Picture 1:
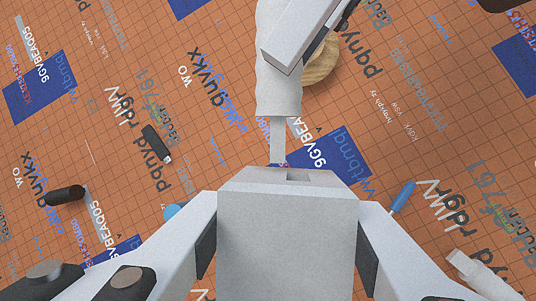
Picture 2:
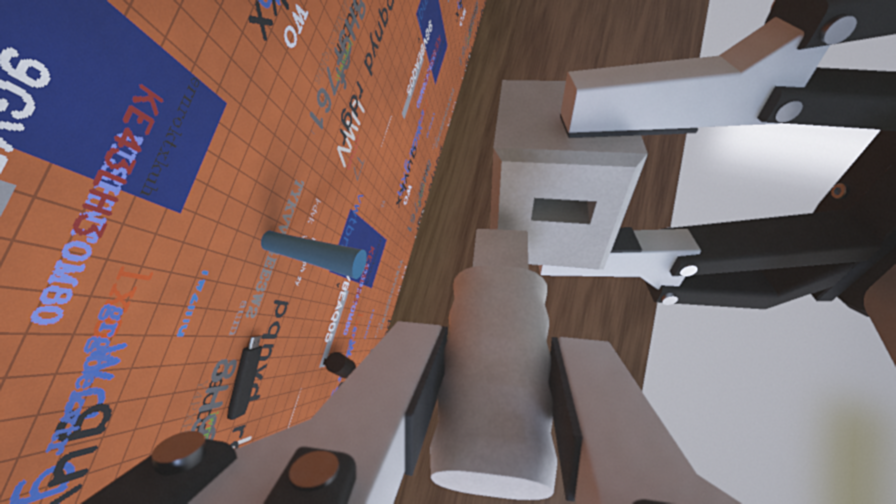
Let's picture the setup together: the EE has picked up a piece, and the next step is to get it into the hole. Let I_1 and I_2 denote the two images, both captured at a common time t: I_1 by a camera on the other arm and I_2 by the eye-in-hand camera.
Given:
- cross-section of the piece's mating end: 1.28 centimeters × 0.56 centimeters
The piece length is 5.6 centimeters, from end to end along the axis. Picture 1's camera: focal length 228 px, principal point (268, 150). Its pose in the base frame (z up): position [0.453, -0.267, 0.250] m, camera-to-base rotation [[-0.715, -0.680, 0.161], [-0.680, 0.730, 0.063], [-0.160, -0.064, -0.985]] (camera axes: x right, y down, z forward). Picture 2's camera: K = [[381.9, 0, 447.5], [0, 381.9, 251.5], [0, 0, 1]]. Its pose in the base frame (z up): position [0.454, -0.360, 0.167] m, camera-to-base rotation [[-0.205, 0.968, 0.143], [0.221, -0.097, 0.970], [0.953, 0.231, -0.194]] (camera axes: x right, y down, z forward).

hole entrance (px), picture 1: (297, 176)
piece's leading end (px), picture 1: (278, 160)
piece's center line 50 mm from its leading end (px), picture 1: (279, 25)
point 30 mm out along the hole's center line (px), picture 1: (302, 82)
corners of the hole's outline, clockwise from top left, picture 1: (287, 171), (307, 172), (311, 181), (286, 180)
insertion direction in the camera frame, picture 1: [-0.04, 0.99, 0.10]
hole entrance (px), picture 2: (562, 211)
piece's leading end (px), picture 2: (501, 237)
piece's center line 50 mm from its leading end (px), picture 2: (492, 445)
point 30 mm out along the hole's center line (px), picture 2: (570, 313)
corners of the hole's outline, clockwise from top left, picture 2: (534, 197), (597, 201), (590, 224), (530, 220)
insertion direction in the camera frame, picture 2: [0.15, -0.72, 0.67]
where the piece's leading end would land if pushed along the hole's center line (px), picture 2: (502, 229)
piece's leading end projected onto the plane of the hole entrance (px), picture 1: (277, 167)
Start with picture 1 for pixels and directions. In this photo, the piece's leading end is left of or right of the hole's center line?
left
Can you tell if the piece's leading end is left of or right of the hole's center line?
left
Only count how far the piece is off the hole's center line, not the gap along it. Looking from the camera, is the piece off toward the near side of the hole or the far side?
Far side
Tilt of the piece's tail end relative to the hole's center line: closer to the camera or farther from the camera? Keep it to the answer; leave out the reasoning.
closer
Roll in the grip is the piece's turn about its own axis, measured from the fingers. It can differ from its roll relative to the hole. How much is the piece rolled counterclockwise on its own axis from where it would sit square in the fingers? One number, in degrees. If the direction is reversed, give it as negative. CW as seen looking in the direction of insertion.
0
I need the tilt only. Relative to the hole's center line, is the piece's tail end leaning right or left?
left
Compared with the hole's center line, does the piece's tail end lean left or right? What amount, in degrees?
left, 2°
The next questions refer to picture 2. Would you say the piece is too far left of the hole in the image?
Yes
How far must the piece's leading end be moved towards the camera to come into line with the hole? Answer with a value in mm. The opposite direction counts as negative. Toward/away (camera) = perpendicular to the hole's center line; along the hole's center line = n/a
6
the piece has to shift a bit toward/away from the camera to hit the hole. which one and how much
toward, 6 mm
